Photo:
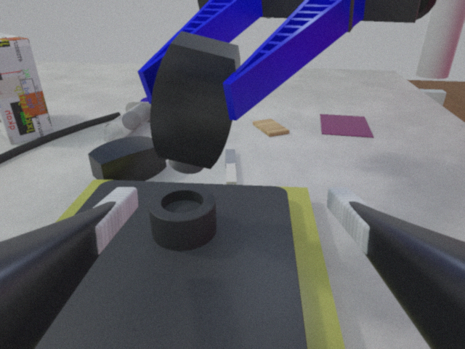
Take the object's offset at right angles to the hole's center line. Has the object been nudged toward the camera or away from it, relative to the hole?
Away from it
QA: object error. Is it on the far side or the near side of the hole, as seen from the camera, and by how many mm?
Far side, 7.4 mm
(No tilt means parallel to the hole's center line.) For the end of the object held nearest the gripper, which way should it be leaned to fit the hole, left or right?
left
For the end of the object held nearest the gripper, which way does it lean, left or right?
right
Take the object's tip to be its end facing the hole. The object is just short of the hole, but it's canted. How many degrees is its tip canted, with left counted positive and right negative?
+10.8°
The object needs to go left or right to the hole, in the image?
Left
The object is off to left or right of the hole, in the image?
Right
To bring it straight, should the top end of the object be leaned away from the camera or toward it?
Lean it 10.6 degrees away from the camera.
